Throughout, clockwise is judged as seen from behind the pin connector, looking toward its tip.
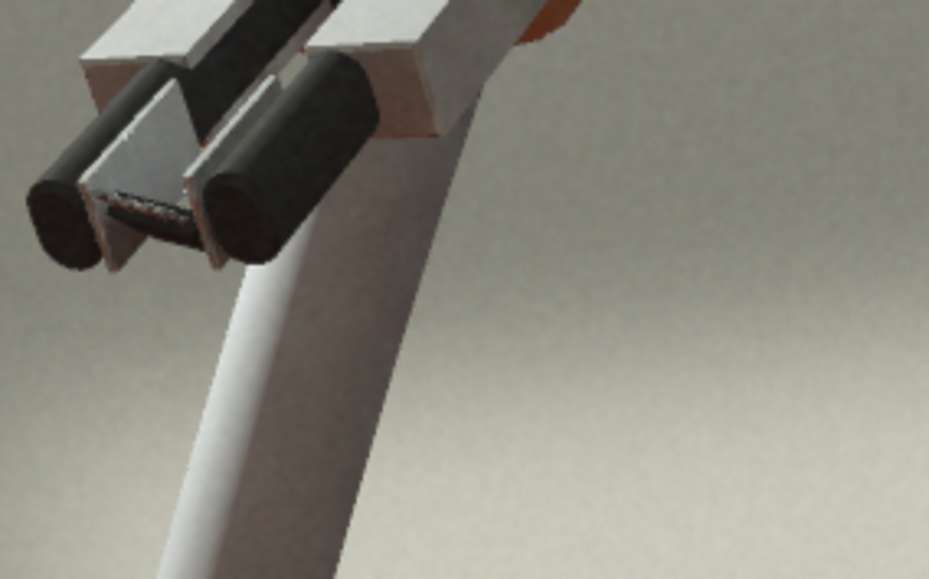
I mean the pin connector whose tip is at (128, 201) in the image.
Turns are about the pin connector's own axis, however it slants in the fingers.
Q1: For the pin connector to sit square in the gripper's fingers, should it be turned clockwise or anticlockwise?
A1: clockwise
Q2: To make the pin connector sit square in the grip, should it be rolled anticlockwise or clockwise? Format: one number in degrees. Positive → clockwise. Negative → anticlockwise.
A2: +14
